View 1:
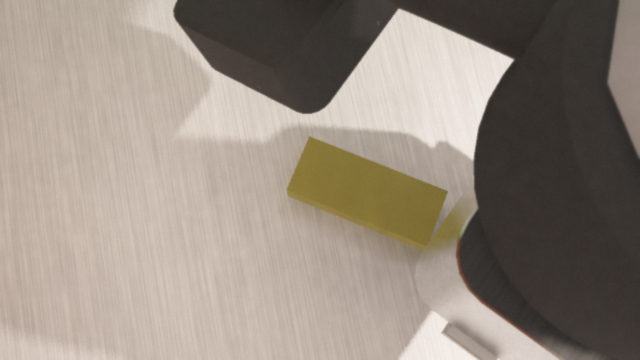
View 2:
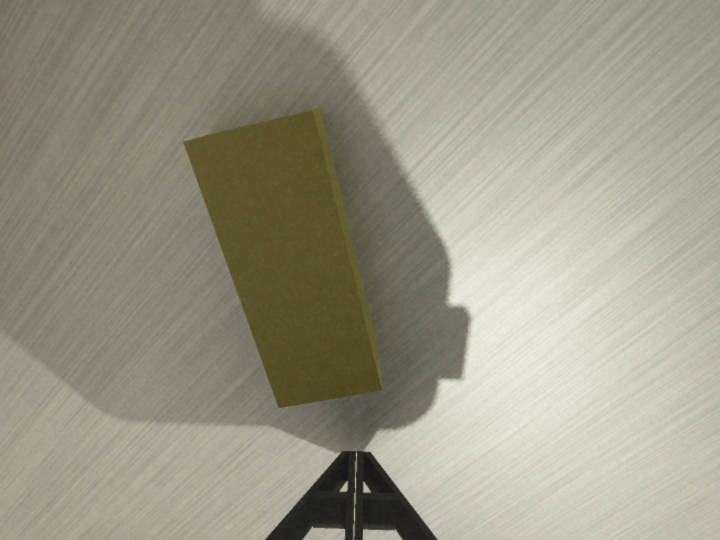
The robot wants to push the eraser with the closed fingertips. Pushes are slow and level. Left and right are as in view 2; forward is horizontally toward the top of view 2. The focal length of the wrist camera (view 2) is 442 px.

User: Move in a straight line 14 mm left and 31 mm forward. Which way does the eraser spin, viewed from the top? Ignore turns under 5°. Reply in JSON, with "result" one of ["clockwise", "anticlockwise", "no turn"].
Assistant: {"result": "clockwise"}
